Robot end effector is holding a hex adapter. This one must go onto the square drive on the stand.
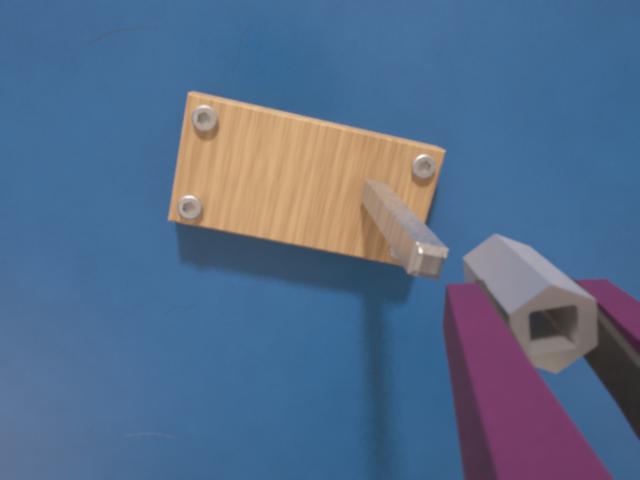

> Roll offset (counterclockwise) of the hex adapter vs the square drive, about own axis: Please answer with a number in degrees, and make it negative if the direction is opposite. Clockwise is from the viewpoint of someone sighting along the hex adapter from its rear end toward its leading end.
22
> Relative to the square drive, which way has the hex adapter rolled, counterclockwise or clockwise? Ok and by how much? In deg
counterclockwise, 22°
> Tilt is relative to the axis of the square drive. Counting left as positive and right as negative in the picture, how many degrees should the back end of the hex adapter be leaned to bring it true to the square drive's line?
-3°
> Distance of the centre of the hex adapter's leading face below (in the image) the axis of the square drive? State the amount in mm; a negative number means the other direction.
1.0
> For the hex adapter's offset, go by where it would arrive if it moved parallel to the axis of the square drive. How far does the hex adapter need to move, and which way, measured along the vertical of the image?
1.0 mm toward the top
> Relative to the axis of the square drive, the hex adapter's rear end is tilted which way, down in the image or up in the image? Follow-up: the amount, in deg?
0°
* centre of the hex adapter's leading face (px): (497, 269)
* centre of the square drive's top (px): (430, 264)
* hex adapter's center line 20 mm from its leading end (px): (541, 316)
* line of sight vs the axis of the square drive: 25°
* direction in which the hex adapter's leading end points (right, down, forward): [-0.02, -0.30, 0.96]
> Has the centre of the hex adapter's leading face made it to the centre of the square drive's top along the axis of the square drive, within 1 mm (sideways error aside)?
yes
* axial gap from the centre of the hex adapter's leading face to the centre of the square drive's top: 1.0 mm
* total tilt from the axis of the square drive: 3°
